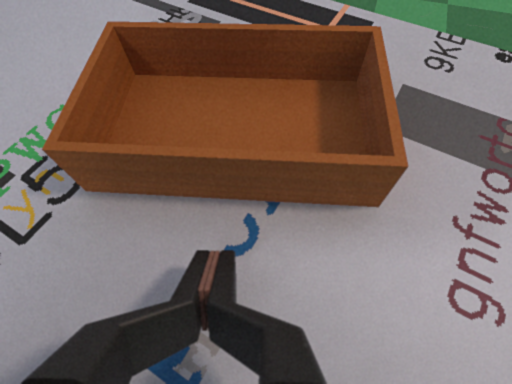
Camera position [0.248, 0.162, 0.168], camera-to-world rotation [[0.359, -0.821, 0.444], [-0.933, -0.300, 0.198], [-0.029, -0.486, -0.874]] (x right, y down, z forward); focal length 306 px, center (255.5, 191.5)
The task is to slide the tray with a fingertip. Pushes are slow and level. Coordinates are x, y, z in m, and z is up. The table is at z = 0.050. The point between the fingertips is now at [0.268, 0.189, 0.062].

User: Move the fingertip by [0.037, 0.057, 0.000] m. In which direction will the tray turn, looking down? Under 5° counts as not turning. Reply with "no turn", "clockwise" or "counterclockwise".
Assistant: clockwise

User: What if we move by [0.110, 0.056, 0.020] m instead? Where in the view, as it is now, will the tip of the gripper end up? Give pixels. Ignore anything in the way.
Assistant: [200, 8]

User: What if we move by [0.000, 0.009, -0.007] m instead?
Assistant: [197, 265]
